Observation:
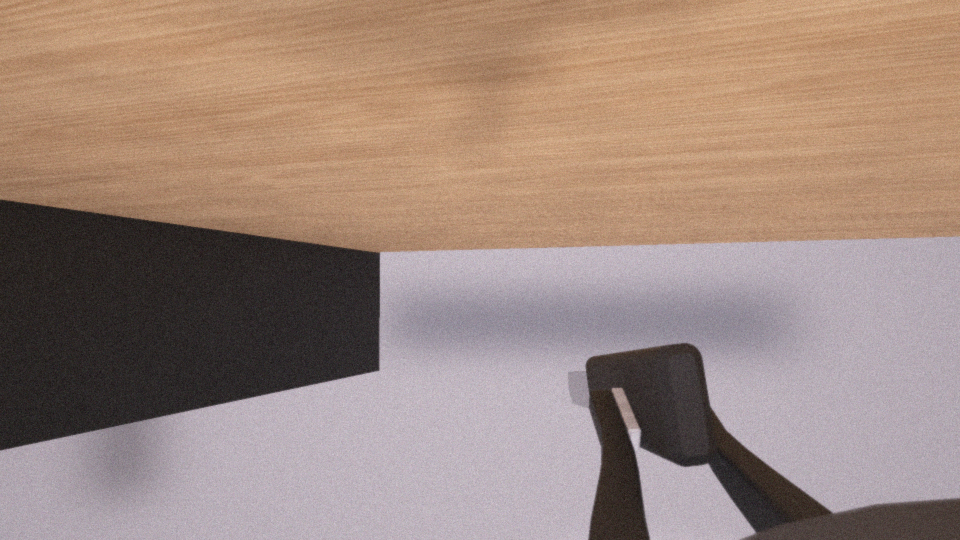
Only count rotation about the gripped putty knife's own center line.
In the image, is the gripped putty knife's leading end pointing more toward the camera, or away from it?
away
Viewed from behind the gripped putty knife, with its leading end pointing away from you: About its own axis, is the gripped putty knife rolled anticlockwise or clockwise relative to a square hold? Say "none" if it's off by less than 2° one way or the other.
anticlockwise
